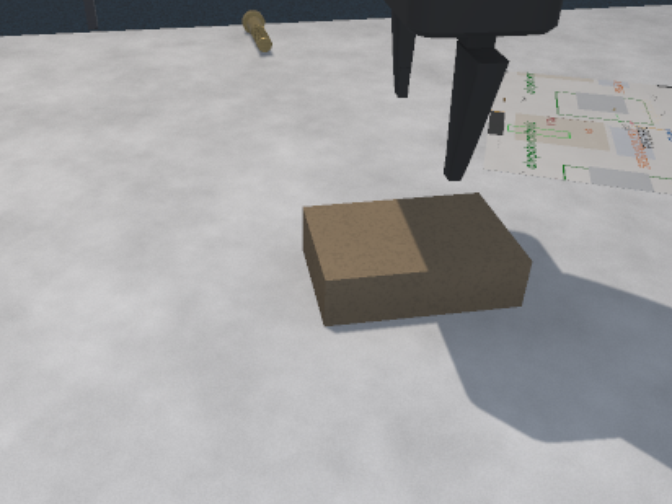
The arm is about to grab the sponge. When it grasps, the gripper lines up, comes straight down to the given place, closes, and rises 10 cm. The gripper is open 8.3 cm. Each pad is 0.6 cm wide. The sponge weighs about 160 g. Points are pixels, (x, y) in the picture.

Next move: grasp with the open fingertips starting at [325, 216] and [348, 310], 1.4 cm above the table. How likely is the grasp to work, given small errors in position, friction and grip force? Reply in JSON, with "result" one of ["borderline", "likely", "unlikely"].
{"result": "likely"}
